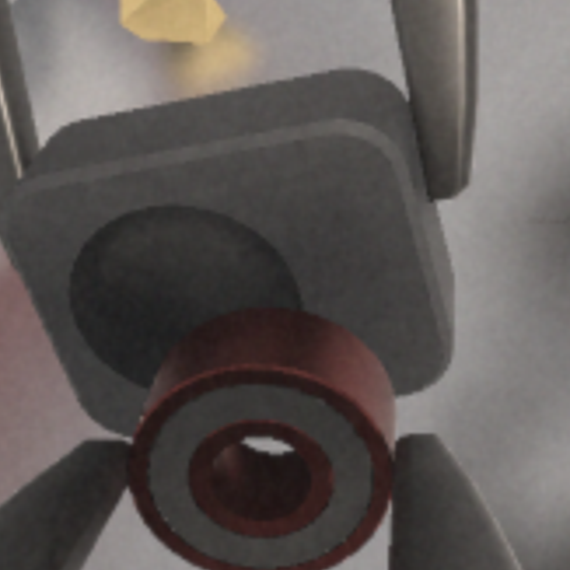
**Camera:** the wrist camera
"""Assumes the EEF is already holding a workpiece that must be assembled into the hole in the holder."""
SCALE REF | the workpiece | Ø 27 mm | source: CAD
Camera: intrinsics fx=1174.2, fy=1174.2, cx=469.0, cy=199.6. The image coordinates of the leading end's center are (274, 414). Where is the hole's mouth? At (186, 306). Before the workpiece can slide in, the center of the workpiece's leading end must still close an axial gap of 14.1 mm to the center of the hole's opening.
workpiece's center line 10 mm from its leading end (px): (263, 469)
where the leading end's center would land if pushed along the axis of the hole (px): (291, 339)
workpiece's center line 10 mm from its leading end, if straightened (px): (260, 476)

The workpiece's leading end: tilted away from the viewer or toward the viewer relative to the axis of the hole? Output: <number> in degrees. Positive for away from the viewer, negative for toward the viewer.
+5

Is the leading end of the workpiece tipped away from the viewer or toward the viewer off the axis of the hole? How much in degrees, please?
away, 5 degrees

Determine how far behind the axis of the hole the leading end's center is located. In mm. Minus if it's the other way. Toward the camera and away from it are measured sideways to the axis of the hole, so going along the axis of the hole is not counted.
+1

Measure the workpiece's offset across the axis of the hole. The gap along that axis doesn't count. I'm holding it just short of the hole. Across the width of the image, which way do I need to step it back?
To the left.
